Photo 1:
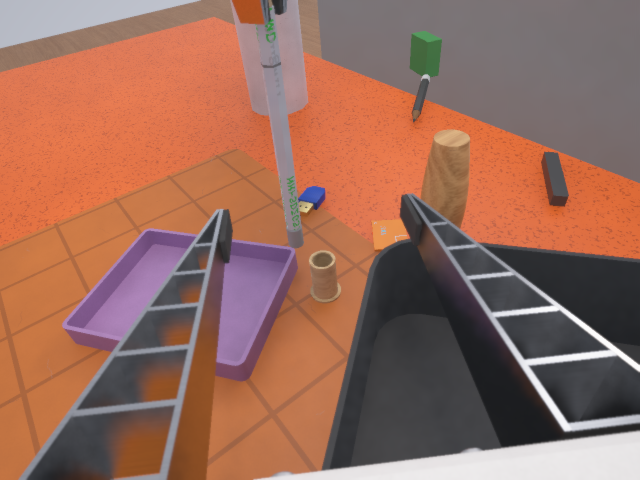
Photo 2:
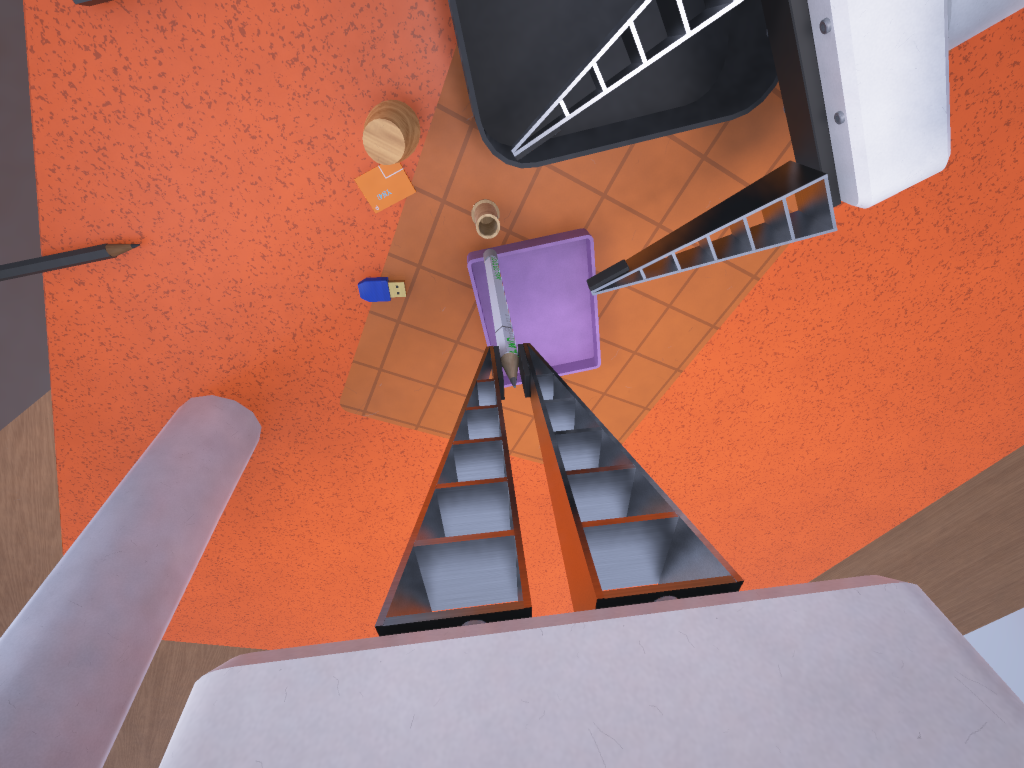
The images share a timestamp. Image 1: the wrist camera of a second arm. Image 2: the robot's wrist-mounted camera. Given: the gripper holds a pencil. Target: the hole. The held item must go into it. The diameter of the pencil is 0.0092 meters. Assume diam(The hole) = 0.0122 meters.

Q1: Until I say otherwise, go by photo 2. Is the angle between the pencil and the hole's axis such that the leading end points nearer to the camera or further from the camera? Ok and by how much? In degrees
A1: 1° further

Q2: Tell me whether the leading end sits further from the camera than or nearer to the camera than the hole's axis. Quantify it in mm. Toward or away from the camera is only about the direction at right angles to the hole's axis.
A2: 16 mm further

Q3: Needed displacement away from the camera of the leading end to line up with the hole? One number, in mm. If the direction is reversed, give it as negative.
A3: -16
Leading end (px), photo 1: (296, 244)
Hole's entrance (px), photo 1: (322, 259)
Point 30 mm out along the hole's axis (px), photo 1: (317, 220)
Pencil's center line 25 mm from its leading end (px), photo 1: (291, 211)
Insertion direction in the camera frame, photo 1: [0.08, 0.74, 0.66]
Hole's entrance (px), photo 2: (488, 226)
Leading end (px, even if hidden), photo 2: (490, 255)
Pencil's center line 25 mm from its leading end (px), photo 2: (492, 269)
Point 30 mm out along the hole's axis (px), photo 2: (491, 241)
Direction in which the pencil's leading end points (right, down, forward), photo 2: [-0.10, -0.58, 0.81]
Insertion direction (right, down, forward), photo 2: [-0.11, -0.60, 0.80]
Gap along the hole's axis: 7 mm
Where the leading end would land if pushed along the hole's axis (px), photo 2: (489, 251)
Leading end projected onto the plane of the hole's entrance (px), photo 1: (297, 253)
